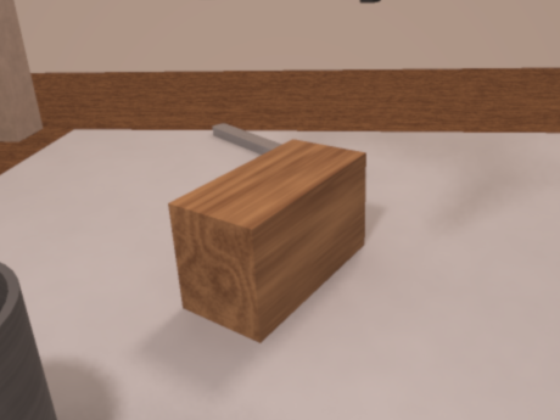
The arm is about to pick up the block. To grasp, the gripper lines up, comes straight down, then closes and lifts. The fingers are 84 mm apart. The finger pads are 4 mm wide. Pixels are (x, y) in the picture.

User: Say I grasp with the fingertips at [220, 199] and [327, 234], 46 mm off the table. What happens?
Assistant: It's held firmly, and lifts cleanly.
